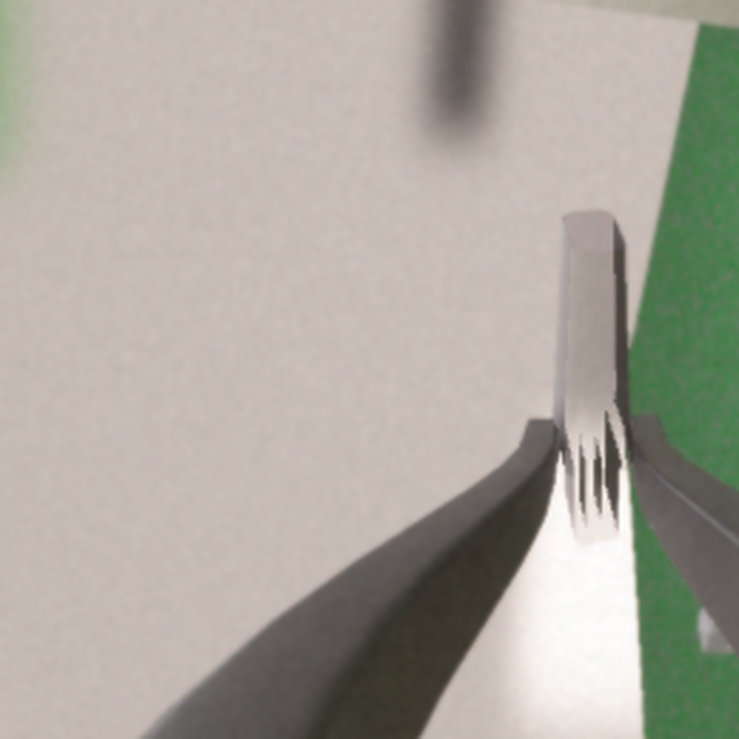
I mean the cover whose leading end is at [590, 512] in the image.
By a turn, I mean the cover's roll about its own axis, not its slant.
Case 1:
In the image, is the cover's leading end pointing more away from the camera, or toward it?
away
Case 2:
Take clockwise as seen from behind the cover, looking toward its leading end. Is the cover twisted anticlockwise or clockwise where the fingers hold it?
anticlockwise
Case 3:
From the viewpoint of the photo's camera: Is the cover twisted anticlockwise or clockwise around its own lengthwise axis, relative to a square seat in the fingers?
anticlockwise
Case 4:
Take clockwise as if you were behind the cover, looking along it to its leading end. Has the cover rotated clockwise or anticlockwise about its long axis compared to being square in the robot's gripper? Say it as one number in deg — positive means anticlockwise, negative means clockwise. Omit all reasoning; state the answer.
11
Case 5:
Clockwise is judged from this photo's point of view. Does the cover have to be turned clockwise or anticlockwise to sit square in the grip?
clockwise
